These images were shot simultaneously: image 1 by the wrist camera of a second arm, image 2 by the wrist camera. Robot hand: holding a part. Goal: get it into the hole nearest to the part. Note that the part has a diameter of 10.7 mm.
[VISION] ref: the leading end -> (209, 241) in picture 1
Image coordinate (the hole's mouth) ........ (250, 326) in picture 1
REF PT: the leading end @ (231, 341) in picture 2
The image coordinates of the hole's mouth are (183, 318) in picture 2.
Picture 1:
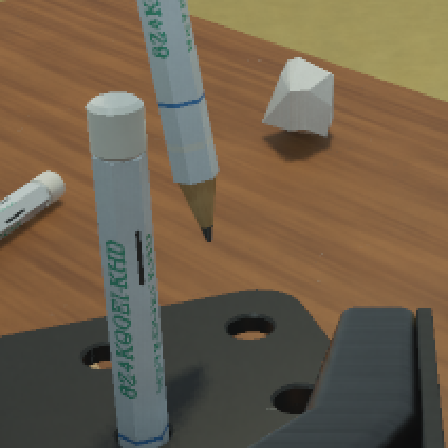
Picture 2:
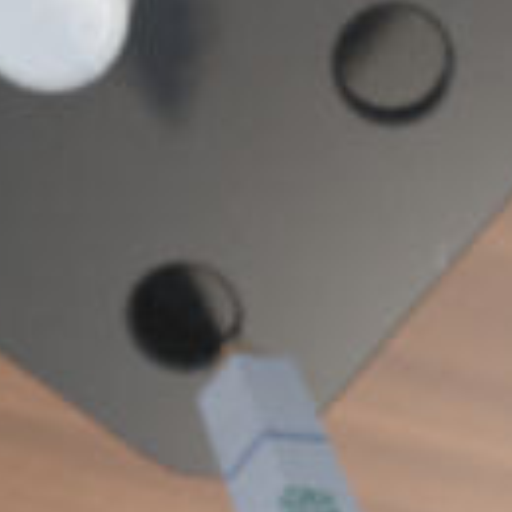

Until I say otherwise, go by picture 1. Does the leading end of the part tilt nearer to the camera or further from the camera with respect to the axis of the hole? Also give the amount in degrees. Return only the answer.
5 deg nearer

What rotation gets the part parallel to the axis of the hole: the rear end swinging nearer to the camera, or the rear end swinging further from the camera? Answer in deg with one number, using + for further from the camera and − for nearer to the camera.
-5

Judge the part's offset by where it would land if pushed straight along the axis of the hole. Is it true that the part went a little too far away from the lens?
No

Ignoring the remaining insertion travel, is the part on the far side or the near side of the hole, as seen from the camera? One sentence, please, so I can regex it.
It is on the near side.

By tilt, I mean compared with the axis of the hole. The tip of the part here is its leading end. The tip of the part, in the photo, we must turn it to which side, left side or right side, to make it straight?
left
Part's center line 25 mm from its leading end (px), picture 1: (189, 138)
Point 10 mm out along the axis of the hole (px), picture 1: (248, 289)
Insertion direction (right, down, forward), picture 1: [-0.01, 0.90, 0.44]
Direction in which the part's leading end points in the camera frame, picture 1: [0.13, 0.91, 0.38]
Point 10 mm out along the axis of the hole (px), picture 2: (180, 352)
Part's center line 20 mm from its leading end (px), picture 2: (263, 421)
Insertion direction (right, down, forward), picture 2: [-0.08, -0.53, 0.85]
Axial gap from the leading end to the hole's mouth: 24.4 mm
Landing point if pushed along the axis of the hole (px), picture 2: (235, 256)
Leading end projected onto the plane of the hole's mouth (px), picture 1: (214, 333)
